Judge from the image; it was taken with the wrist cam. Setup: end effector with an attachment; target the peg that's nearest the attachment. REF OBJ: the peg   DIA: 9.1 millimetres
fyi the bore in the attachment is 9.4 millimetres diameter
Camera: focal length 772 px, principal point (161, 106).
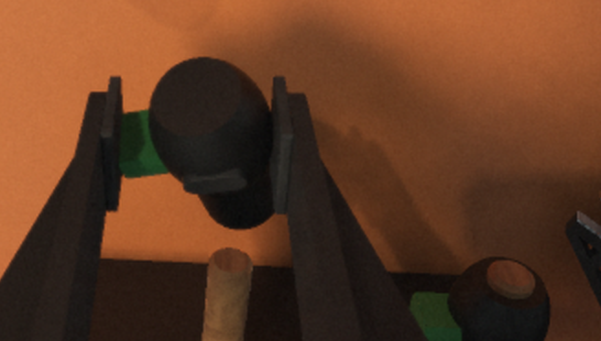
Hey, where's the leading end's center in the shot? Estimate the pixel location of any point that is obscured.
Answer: (242, 192)
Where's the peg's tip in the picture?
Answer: (231, 260)
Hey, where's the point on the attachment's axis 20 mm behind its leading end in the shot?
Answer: (221, 148)
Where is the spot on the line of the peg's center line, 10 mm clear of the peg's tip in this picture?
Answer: (234, 224)
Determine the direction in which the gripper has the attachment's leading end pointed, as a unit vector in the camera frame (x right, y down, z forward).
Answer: [0.27, 0.49, 0.83]
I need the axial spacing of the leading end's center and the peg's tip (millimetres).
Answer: 15.4
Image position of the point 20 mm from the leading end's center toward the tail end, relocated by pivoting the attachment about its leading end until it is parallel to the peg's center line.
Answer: (251, 110)
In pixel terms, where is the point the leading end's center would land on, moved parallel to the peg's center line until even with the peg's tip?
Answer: (236, 248)
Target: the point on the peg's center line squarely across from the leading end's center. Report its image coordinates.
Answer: (237, 204)
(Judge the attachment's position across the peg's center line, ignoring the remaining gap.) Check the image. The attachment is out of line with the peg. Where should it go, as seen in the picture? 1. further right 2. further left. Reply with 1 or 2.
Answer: 2
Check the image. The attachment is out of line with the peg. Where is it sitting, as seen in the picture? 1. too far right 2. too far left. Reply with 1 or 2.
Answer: 1
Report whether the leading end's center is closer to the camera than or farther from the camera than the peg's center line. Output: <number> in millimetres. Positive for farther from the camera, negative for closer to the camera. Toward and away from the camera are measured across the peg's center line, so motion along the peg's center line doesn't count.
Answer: +3.4
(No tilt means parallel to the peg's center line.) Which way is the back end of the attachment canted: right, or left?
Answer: It's canted left.
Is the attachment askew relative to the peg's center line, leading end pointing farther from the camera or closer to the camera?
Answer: Farther
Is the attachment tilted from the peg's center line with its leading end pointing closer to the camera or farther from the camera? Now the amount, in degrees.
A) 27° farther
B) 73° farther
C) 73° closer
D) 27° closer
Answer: A
